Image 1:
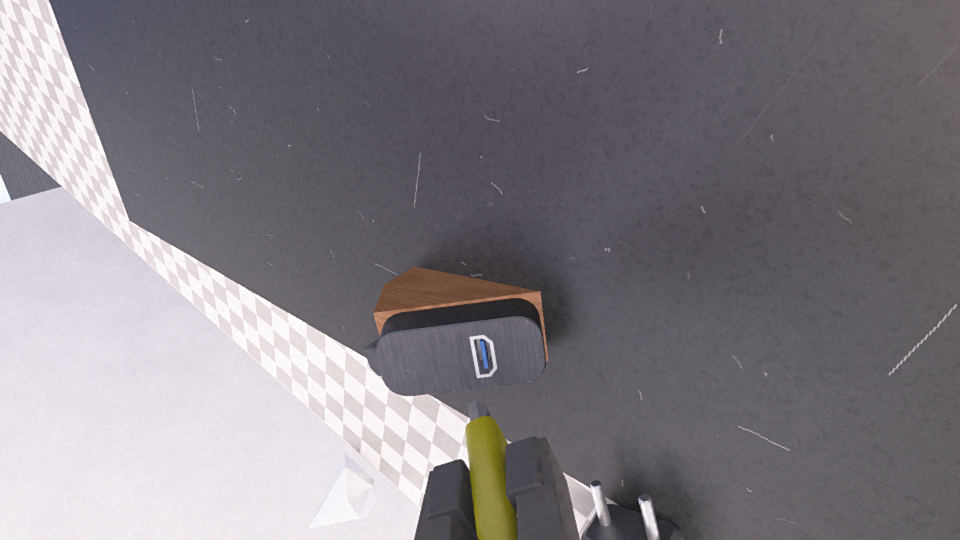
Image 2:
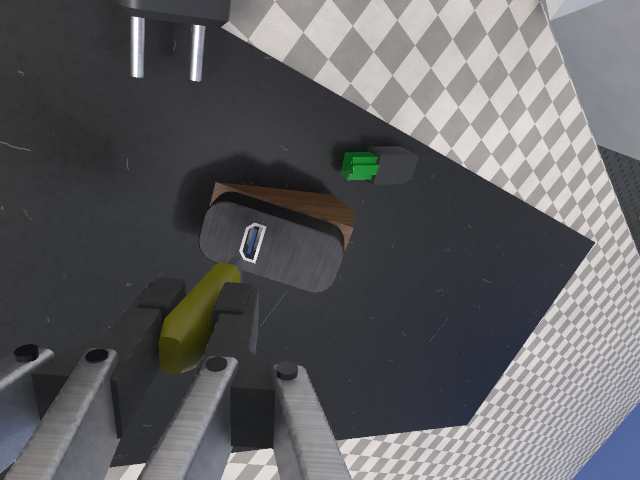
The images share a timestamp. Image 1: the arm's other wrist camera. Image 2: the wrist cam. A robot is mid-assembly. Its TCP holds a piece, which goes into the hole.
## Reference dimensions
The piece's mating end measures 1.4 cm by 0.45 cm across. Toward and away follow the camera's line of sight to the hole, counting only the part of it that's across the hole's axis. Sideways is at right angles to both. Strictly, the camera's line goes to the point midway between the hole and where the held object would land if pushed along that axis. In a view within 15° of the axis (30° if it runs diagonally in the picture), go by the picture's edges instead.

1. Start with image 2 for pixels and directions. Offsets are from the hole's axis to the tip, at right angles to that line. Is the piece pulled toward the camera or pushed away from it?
pulled

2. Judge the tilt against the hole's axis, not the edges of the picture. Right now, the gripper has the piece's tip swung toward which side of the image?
Right

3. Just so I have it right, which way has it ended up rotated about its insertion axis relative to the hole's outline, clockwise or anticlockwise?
Anticlockwise

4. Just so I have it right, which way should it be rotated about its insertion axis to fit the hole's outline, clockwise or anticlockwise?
Clockwise

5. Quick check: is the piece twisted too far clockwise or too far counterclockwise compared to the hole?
counterclockwise
